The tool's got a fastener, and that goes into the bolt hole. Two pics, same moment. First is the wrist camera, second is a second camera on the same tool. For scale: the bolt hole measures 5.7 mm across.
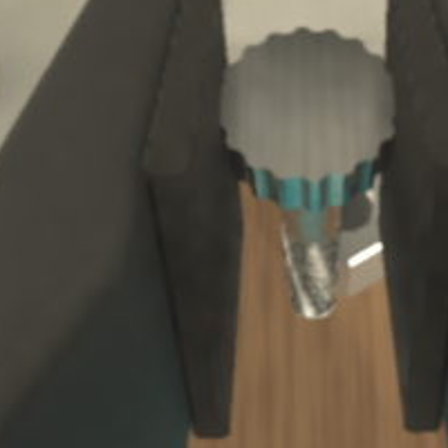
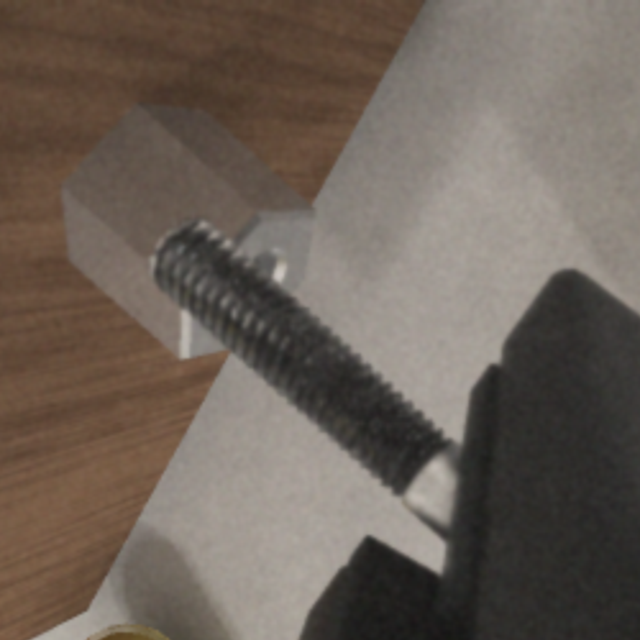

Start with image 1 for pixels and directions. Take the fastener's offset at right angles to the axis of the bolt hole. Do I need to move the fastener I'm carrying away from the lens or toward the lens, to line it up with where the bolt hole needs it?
I need to move it away from the lens.

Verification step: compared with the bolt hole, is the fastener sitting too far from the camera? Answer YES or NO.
NO

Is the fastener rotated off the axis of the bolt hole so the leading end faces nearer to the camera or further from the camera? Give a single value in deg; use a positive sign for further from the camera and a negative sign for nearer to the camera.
0

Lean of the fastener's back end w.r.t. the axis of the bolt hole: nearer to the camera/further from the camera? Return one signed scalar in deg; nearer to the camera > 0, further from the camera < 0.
0

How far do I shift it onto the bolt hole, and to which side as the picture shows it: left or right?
3 mm to the right

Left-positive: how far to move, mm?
-3 mm
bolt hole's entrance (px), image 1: (347, 206)
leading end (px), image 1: (313, 297)
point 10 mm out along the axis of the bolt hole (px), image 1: (349, 161)
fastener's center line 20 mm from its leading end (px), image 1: (310, 213)
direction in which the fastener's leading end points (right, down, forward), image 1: [0.01, 0.49, 0.87]
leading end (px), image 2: (179, 249)
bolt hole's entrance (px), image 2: (252, 288)
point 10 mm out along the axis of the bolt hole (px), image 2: (361, 385)
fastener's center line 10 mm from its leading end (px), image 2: (310, 366)
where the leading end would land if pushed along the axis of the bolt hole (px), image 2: (177, 247)
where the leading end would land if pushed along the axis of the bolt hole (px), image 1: (313, 297)
